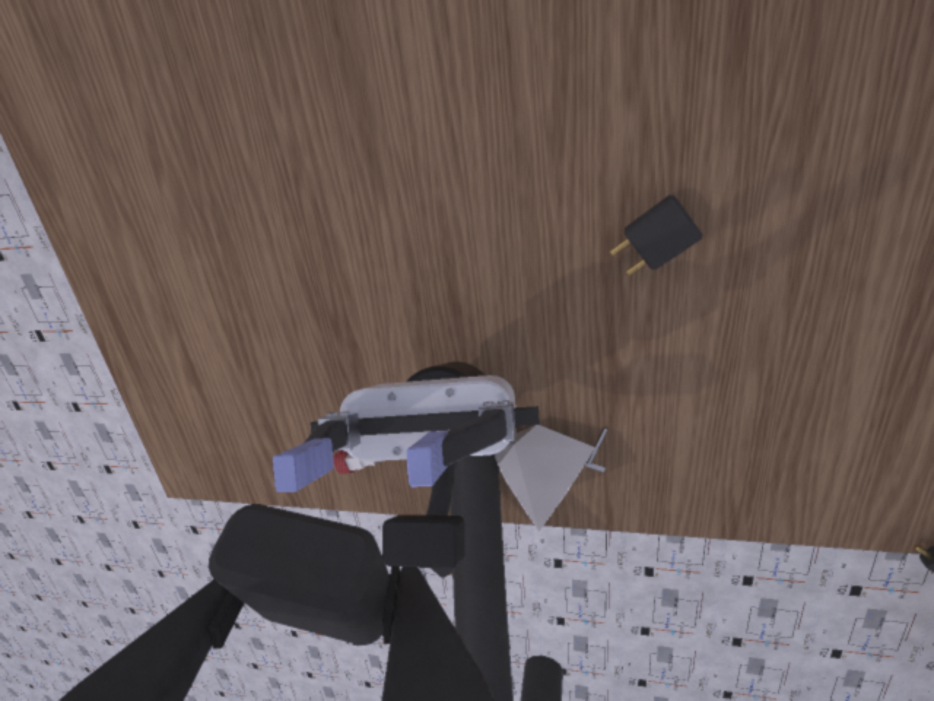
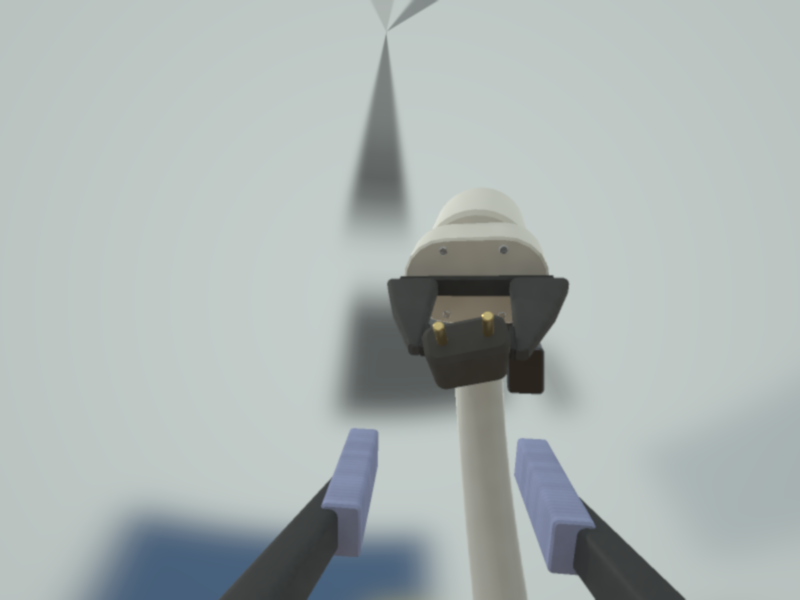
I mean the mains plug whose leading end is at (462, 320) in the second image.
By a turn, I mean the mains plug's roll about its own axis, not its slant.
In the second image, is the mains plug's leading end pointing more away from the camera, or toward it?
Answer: toward

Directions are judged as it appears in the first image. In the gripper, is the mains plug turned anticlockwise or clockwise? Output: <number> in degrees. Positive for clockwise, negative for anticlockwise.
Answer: 14
